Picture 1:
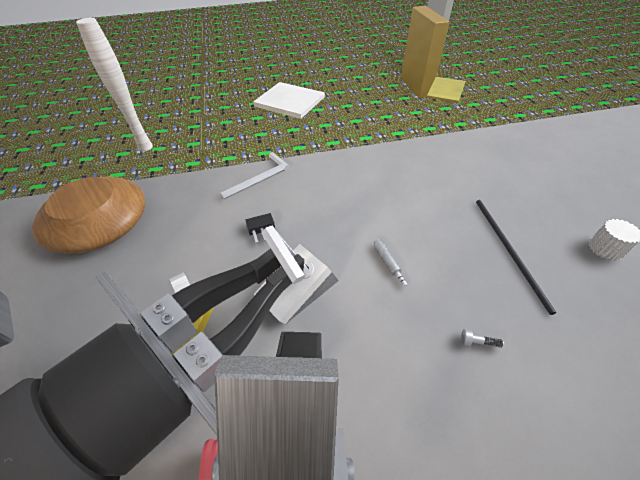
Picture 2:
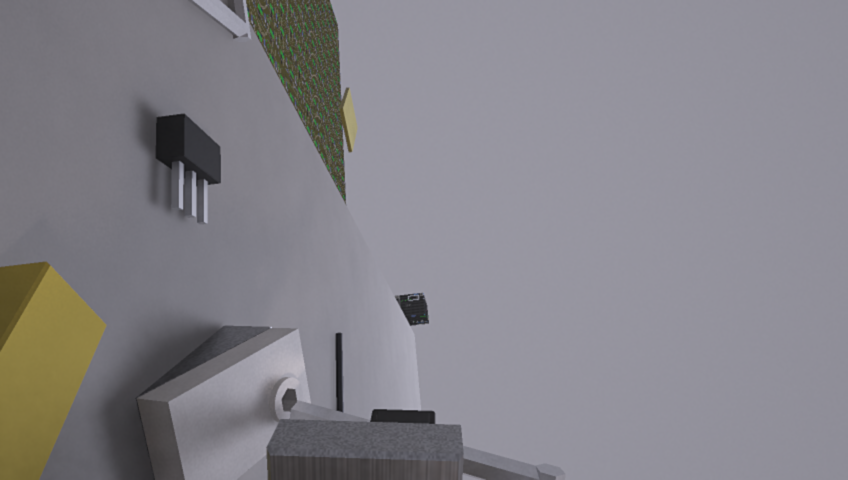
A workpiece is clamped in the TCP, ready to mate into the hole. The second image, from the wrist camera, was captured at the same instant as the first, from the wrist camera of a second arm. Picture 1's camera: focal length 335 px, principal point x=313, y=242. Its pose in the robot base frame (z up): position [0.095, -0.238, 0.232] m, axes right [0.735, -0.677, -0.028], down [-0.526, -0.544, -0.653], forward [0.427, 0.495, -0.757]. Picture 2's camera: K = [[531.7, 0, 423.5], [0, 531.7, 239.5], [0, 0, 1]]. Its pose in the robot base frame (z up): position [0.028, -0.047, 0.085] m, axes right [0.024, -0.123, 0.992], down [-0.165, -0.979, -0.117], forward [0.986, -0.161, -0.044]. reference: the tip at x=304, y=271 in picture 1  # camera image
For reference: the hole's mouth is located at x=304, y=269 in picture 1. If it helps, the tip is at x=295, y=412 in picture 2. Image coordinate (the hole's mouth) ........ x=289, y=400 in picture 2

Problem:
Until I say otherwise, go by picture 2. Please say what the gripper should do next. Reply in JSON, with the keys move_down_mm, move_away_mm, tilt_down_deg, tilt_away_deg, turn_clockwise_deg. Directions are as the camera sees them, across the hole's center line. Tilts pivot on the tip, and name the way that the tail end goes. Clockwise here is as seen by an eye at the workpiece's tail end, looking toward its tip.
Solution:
{"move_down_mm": -3.5, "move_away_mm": -0.4, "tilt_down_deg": -8, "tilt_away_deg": -5, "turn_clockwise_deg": -14}

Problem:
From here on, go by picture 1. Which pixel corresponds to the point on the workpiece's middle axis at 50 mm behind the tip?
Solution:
x=286, y=252

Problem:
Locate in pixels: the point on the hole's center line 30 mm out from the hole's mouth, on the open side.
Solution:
x=289, y=254

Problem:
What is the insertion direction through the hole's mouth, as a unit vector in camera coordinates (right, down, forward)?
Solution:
[0.31, 0.40, 0.86]

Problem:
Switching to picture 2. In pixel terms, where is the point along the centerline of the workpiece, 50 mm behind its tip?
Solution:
x=442, y=454

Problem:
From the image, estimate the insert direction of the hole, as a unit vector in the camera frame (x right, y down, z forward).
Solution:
[-0.91, 0.05, 0.42]

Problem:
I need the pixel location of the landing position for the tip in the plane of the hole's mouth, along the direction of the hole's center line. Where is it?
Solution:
x=288, y=411

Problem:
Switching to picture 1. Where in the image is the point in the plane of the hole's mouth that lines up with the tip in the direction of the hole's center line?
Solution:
x=305, y=273

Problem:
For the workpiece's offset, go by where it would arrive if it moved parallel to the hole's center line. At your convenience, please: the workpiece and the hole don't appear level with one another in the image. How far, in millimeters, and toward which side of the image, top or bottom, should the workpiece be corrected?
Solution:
Toward the top, 3.3 mm
